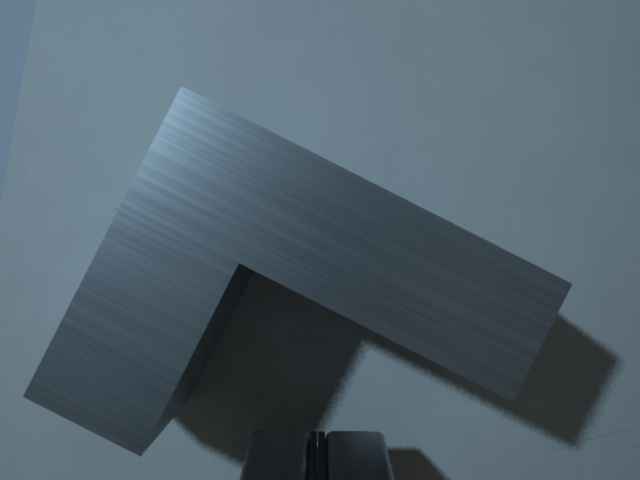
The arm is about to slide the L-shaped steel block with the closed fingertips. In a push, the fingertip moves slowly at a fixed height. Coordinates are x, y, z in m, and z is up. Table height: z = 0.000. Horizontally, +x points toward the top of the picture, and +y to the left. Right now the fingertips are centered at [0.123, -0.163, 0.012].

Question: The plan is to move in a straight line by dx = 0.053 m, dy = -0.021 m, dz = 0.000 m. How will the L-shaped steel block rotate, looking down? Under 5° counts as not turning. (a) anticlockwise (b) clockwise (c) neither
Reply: a

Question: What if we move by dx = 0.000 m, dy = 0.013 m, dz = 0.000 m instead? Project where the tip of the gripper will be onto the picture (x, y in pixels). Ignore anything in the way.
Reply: [258, 477]
